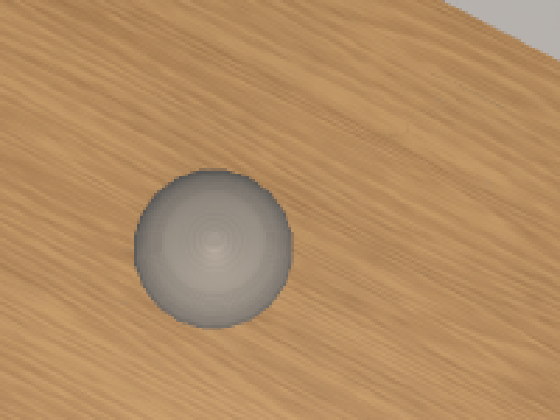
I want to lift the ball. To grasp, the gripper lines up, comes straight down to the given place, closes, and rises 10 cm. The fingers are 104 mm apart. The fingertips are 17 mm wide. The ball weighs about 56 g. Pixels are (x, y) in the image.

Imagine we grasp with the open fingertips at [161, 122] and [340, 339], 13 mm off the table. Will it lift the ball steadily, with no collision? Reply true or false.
true
